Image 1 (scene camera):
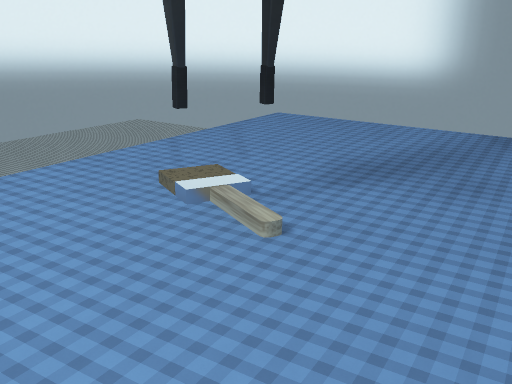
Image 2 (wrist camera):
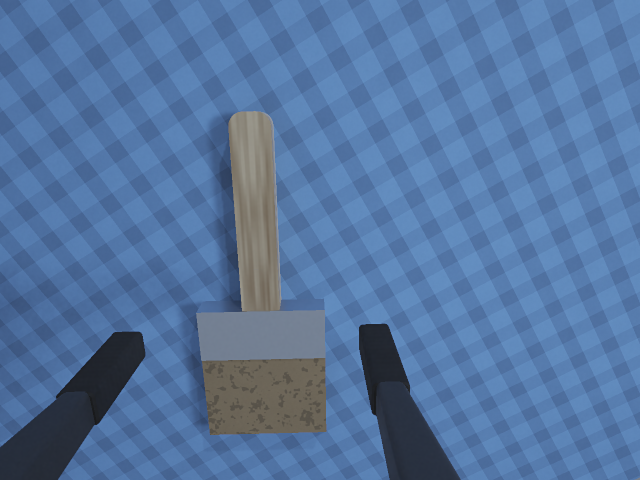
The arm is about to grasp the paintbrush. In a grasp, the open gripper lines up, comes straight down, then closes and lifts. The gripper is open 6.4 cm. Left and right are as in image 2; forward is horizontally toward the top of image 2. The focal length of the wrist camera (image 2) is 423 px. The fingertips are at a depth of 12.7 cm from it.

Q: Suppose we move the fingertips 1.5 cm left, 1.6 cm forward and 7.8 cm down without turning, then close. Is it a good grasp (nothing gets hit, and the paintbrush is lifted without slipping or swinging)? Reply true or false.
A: true
